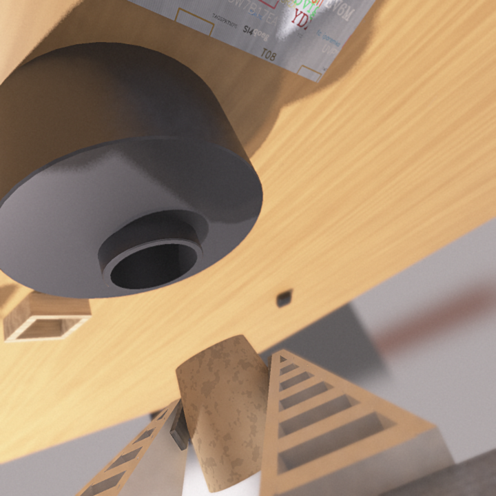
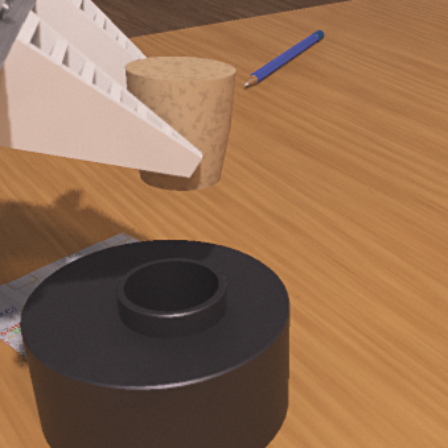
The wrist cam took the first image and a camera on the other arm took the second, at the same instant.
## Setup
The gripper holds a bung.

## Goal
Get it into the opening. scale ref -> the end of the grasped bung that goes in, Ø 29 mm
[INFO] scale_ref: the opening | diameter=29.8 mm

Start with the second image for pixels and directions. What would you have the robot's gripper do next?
Swing the bung's rear end 4.1° left and 4.5° closer to the camera, pivoting on its leading end. Move the bung 5.2 mm left and 6.8 mm closer to the camera. Then slide it straight in.
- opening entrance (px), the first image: (156, 268)
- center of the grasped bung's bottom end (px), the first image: (210, 352)
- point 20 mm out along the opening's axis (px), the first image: (172, 321)
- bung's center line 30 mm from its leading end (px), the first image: (255, 451)
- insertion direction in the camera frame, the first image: [-0.38, -0.83, 0.41]
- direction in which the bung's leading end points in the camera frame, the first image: [-0.47, -0.81, 0.36]
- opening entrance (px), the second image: (171, 284)
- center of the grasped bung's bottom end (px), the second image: (180, 176)
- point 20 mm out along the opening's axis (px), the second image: (166, 228)
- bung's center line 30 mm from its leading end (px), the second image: (180, 74)
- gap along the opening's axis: 33.4 mm
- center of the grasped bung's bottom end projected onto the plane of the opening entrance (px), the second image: (187, 272)
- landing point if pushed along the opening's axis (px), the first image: (180, 263)
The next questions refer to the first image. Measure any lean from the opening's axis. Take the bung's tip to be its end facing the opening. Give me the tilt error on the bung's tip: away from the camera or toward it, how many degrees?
Toward the camera, 2.0°
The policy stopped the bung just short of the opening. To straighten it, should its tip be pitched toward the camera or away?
Its tip should be pitched away from the camera.
